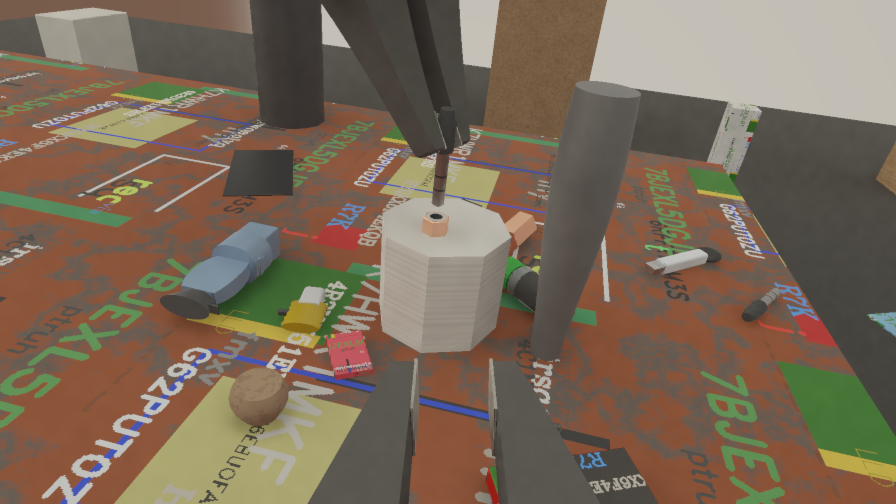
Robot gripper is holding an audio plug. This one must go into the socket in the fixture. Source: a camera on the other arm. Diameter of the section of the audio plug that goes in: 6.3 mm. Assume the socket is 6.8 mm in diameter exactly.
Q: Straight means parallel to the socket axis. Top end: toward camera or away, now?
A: toward
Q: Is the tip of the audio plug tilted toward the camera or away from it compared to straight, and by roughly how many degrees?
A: Away from the camera, 3°
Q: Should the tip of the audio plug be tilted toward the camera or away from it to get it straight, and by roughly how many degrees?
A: Toward the camera, 3°
